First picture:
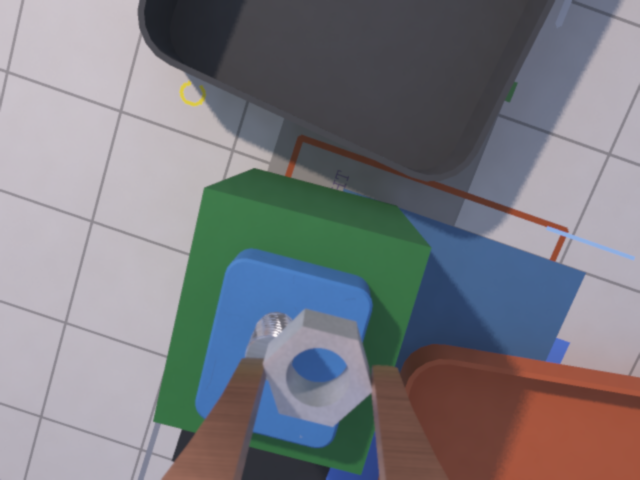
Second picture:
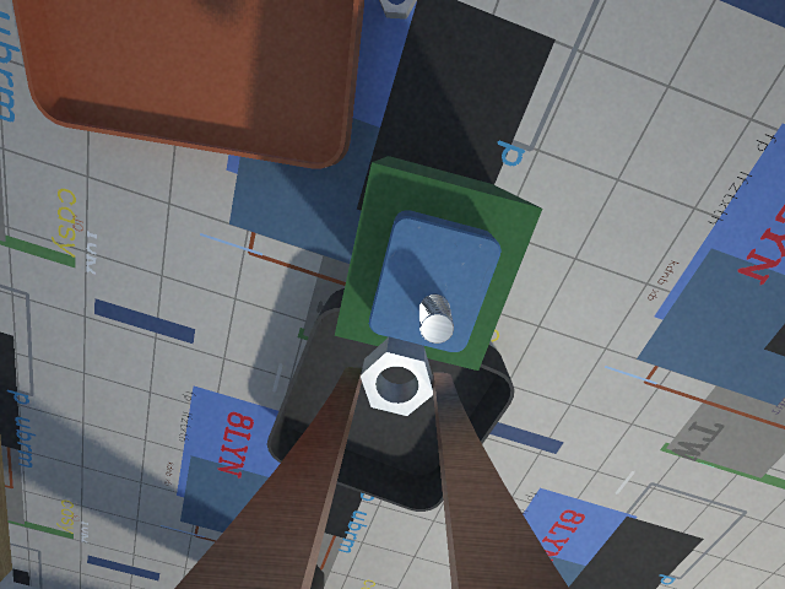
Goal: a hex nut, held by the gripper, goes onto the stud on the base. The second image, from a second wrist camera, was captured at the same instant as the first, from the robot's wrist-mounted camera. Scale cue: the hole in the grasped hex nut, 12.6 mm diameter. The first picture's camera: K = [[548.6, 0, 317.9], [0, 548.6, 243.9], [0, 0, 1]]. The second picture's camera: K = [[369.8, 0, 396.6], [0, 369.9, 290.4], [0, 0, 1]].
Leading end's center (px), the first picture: [319, 355]
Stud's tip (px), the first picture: [268, 358]
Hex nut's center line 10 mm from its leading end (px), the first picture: [317, 377]
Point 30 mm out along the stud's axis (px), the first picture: [248, 422]
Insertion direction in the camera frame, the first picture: [0.04, -0.20, 0.98]
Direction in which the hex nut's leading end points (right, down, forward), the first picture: [0.03, -0.23, 0.97]
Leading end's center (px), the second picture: [398, 366]
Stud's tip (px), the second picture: [437, 329]
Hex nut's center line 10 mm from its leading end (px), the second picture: [397, 384]
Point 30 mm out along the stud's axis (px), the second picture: [443, 380]
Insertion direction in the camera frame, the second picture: [0.04, -0.36, 0.93]
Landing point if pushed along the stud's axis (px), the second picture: [400, 345]
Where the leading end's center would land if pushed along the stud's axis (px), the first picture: [321, 333]
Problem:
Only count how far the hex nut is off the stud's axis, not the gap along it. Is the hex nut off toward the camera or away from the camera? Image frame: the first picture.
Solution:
toward the camera
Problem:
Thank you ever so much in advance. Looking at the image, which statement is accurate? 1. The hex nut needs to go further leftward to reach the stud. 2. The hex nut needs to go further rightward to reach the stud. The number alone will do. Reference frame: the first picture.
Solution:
1
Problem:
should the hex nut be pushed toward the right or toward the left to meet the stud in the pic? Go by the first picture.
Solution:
toward the left
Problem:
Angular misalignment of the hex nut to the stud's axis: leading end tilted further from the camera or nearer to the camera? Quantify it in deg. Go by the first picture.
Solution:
2° nearer
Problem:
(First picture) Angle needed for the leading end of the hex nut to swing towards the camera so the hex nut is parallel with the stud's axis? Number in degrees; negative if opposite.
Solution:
-2
